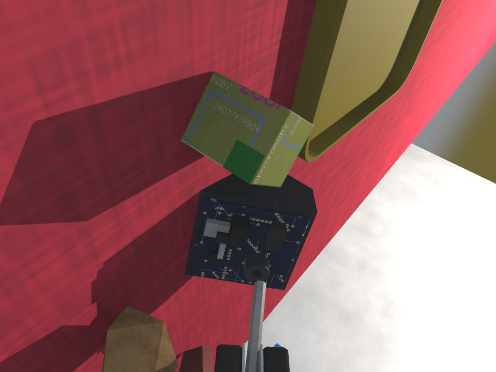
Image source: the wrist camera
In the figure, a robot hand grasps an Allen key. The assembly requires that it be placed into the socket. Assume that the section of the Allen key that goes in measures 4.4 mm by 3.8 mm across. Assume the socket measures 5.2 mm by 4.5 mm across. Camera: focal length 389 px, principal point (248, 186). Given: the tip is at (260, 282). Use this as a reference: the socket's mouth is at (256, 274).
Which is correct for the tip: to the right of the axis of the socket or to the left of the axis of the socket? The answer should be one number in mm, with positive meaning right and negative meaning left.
1.3
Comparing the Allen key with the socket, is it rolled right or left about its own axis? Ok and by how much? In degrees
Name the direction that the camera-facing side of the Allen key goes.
Can't tell exactly from this view: somewhere between 26° left and 5° right. A closer look or another angle would help.
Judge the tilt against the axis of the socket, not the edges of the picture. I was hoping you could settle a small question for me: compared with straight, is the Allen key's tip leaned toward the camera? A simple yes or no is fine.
Yes
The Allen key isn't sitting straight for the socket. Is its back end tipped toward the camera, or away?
Away
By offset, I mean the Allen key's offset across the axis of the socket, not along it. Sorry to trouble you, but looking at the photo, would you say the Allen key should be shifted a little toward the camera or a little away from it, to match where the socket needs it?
away
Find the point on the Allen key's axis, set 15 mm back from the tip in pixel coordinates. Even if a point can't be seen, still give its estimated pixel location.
(256, 322)
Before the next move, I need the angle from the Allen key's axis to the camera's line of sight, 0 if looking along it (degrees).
61°
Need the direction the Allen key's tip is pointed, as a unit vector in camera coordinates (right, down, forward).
[0.11, -0.73, 0.67]
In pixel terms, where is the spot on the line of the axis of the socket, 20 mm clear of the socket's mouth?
(257, 318)
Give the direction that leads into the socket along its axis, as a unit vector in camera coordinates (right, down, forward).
[0.01, -0.58, 0.82]
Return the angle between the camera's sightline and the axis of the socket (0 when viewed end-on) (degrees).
48°
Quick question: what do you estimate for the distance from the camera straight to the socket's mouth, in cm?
15.6 cm
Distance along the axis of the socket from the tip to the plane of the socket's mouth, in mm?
7.4 mm
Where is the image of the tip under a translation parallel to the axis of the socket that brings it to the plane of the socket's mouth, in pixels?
(260, 267)
